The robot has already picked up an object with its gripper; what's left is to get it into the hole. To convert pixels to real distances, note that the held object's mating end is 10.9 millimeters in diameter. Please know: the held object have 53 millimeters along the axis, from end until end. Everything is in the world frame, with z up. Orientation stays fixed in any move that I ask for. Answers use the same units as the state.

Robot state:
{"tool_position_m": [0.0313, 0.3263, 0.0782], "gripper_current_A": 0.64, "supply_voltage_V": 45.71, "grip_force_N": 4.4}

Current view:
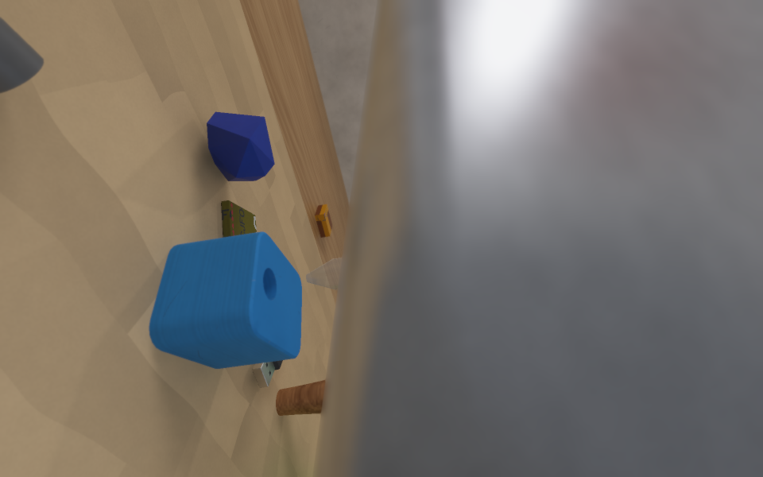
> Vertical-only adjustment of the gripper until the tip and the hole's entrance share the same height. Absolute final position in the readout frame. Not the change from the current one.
[0.0313, 0.3263, 0.0649]
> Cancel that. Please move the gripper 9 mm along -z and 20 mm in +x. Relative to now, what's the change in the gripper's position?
[0.0200, 0.0000, -0.0090]
